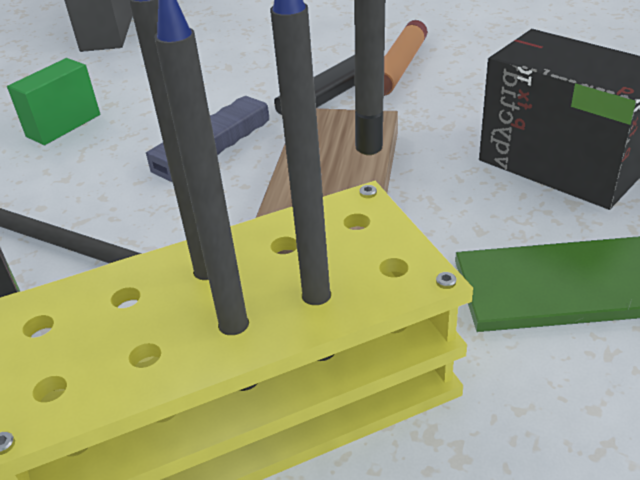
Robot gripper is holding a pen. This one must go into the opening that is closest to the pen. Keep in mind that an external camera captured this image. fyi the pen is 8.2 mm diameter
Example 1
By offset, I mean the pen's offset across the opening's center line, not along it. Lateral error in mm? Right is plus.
4.5 mm
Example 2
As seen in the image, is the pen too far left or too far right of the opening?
Too far right
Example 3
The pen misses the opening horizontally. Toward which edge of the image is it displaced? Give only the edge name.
right
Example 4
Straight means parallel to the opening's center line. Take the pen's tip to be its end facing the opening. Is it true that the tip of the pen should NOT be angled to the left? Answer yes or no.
yes
